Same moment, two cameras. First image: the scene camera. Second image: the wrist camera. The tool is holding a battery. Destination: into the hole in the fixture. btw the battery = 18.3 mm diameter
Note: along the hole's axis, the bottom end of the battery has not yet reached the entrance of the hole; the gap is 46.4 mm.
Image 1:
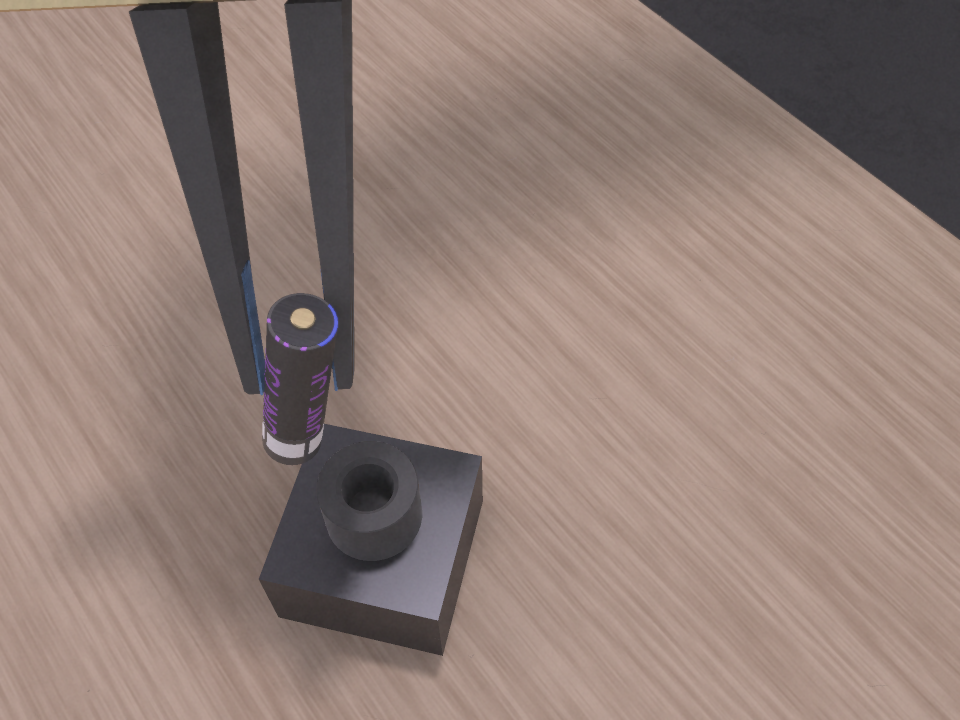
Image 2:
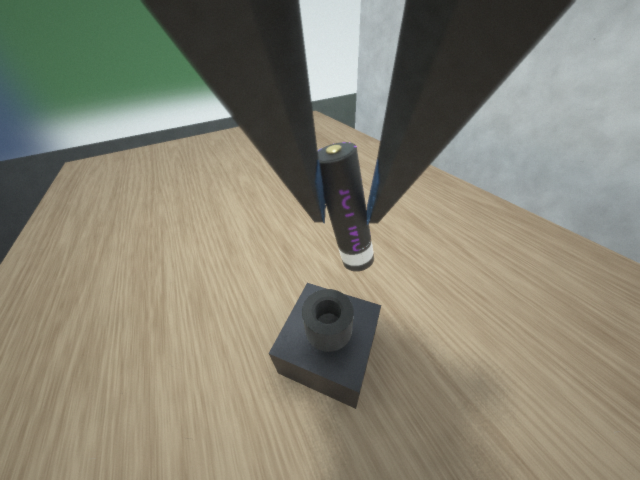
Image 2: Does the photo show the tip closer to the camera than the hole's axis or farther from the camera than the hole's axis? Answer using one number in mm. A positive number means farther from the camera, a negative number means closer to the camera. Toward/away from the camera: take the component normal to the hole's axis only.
6

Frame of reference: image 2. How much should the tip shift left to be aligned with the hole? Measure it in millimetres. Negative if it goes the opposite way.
19

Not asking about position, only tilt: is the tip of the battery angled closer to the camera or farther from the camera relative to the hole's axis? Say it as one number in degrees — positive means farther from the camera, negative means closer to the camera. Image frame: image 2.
-1
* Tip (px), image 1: (291, 439)
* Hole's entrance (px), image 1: (367, 485)
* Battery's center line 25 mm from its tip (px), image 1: (295, 398)
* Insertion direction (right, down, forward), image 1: [0.01, 0.55, 0.84]
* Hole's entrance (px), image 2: (327, 310)
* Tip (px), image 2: (358, 259)
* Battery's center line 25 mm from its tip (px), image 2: (350, 226)
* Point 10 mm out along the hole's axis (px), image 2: (327, 302)
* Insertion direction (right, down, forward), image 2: [0.05, 0.73, 0.68]
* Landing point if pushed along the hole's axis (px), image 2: (354, 304)
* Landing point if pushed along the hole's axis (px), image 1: (313, 503)

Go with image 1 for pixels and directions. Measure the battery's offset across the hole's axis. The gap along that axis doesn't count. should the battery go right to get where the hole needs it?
yes

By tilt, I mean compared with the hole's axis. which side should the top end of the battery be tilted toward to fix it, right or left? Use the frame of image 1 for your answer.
left
